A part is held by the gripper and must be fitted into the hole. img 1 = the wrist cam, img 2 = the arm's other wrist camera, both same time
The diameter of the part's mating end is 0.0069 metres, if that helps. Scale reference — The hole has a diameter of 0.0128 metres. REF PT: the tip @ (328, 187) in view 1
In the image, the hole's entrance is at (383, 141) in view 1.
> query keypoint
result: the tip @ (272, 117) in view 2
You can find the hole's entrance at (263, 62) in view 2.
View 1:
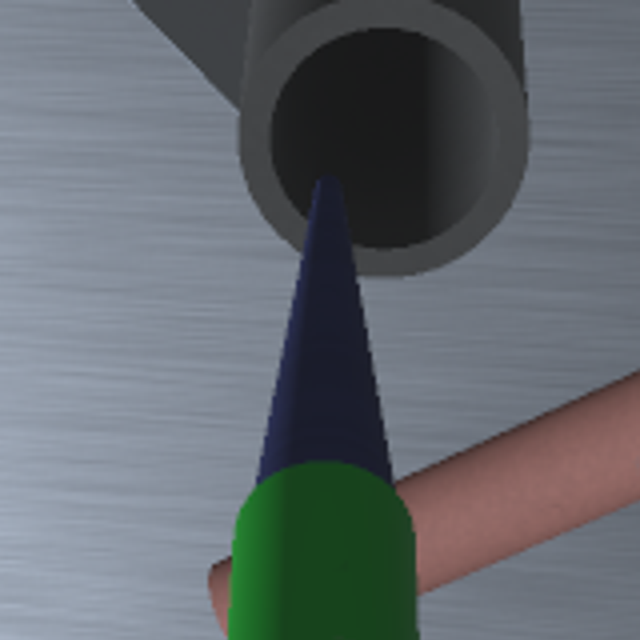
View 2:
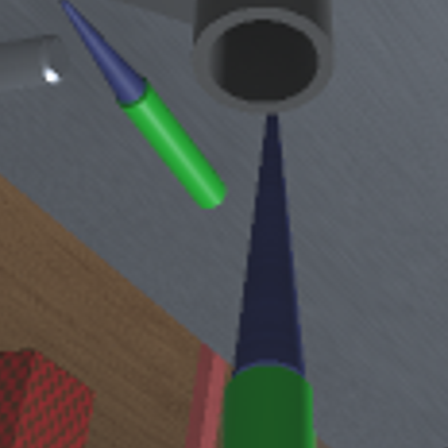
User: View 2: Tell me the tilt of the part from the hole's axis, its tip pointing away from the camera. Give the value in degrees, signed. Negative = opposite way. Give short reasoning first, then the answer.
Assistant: If it were straight, the part would be seen about 45° from end-on
It's seen about 44° from end-on
Its rear end leans 45 - 44 = 1° toward the camera, so its tip points away from the camera
Answer: 1

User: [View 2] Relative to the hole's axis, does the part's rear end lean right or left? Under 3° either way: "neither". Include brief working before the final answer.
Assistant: Tip at (272, 117)
30 mm back along its center line: (269, 344)
If it were straight, that would be at (271, 348)
The difference has a component of 2.2 px left
At about 10.63 px/mm, that's 2.2 / 10.63 = 0.2 mm
Its rear end leans asin(0.2 / 30) = 0° that way
Answer: neither

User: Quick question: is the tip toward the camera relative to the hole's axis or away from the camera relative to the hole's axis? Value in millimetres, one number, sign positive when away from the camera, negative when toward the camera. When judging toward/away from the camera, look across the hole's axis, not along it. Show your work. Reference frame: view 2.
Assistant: View 2: tip at (272, 117), hole at (263, 62)
View 1: tip at (328, 187), hole at (383, 141)
Let g be the gap along the axis, d the offset away from view 2's camera, and s the offset to the right in view 2
s ≈ 1.1 mm
In view 2 it looks 6.1 mm out along the axis: 0.68 g + 0.73 d = 6.1
In view 1 it looks -2.9 mm across the axis (right is positive): -0.92 d - 0.4 s = -2.9
Solving: g = 6.1 mm, d = 2.7 mm
Answer: 2.7
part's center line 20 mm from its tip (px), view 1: (326, 369)
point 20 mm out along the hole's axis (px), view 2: (261, 196)
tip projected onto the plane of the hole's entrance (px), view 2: (272, 79)
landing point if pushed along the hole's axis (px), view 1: (331, 139)
